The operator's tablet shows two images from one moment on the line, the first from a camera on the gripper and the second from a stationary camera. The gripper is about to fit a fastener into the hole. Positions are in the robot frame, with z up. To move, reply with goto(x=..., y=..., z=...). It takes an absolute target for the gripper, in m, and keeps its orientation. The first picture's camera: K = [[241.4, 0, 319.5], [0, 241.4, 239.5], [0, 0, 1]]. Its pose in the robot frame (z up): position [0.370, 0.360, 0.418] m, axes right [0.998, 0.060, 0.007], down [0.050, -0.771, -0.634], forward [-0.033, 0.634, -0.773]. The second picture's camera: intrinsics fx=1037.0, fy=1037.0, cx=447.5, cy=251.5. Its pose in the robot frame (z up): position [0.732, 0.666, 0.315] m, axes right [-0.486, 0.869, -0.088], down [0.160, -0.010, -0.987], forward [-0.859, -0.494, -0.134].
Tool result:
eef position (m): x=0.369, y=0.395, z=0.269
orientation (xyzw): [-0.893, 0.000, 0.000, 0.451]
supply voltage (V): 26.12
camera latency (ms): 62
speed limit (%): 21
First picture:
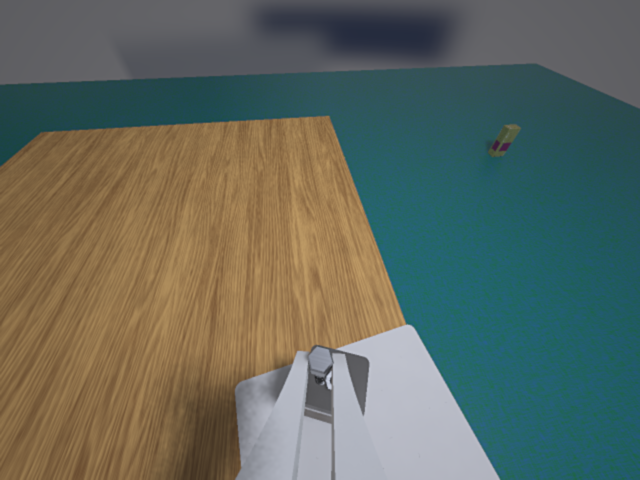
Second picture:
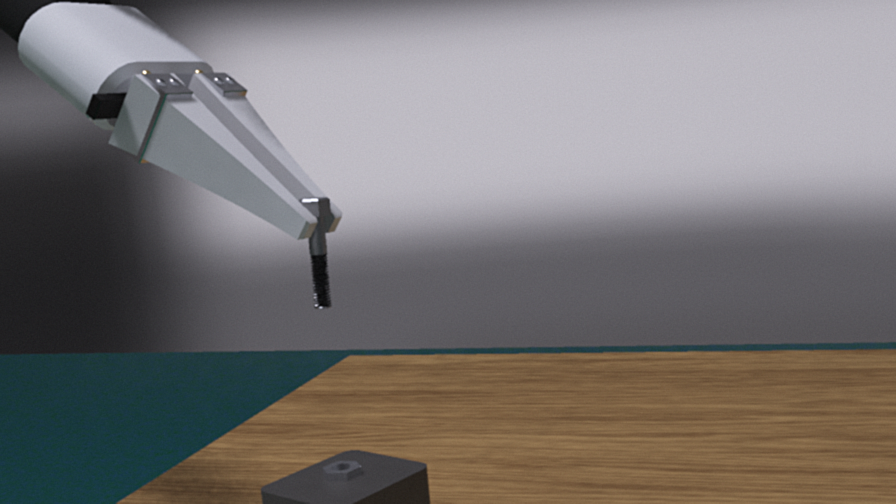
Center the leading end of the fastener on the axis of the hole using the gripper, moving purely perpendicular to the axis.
goto(x=0.382, y=0.405, z=0.269)
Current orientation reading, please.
[-0.893, 0.000, 0.000, 0.451]
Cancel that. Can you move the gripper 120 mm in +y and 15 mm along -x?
goto(x=0.354, y=0.515, z=0.269)
